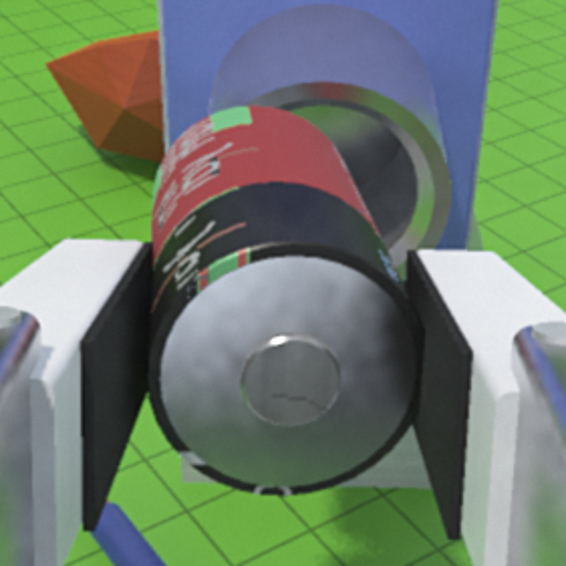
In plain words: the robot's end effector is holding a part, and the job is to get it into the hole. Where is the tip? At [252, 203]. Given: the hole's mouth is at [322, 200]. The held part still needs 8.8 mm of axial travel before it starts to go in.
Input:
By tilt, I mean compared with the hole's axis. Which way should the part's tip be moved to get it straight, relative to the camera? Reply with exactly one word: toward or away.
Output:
toward
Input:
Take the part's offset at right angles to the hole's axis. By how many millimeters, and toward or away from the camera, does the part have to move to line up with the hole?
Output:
4 mm away from the camera.
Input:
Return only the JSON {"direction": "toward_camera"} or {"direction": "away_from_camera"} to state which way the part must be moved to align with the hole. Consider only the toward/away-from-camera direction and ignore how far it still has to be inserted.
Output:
{"direction": "away_from_camera"}
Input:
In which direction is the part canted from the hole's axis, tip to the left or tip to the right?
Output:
Left
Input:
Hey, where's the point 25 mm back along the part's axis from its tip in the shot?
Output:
[268, 274]
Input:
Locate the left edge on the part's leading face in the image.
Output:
[152, 201]
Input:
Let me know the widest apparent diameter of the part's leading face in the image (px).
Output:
199
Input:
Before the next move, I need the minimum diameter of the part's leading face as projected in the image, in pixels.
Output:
188
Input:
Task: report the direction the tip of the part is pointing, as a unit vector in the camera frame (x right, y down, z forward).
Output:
[-0.12, -0.39, 0.91]
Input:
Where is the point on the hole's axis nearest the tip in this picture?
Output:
[322, 233]
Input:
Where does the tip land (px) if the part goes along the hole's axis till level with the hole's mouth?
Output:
[255, 170]
